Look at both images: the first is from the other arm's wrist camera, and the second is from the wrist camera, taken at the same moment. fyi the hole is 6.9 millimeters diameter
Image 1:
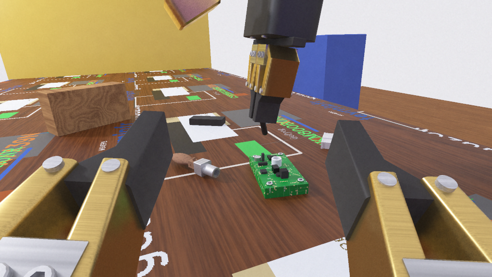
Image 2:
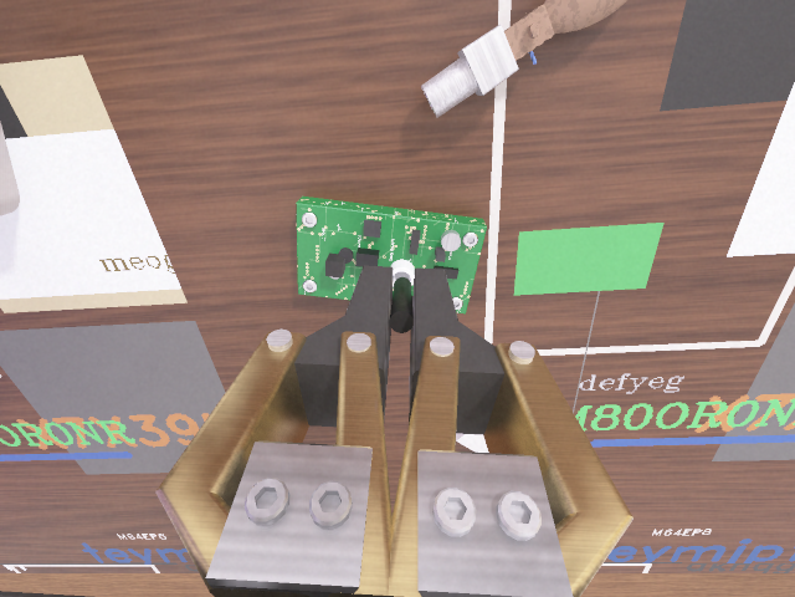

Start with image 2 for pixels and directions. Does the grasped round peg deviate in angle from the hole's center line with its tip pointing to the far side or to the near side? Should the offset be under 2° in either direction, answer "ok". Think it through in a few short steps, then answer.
If it were straight, the grasped round peg would be seen about 28° from end-on
It's seen about 16° from end-on
Its back end leans 28 - 16 = 12° to the near side, so its tip points to the far side
Final answer: Far side

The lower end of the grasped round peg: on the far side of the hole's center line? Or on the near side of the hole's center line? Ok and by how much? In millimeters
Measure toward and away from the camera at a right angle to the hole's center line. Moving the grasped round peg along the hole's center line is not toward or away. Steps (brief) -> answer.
Image 2: tip at [402, 283], hole at [401, 279]
Image 1: tip at [265, 135], hole at [276, 158]
Let g be the gap along the axis, d the offset away from image 2's camera, and s the offset to the right in image 2
s ≈ 0.4 mm
In image 2 it looks 1.2 mm out along the axis: 0.45 g + 0.89 d = 1.2
In image 1 it looks 22.1 mm out along the axis: 0.92 g + 0.14 d + 0.37 s = 22.1
Solving: g = 25.6 mm, d = -11.6 mm
Final answer: Near side, 11.6 mm
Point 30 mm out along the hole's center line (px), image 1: [276, 129]
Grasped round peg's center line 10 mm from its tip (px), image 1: [263, 125]
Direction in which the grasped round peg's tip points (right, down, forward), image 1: [0.22, 0.91, 0.36]
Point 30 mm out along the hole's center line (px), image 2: [399, 322]
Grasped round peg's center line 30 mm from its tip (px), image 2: [401, 319]
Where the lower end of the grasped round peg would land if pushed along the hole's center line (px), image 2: [404, 251]
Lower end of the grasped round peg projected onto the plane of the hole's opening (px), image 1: [265, 159]

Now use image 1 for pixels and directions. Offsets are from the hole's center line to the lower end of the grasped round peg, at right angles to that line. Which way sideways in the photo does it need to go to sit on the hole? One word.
right

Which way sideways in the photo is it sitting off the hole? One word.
left
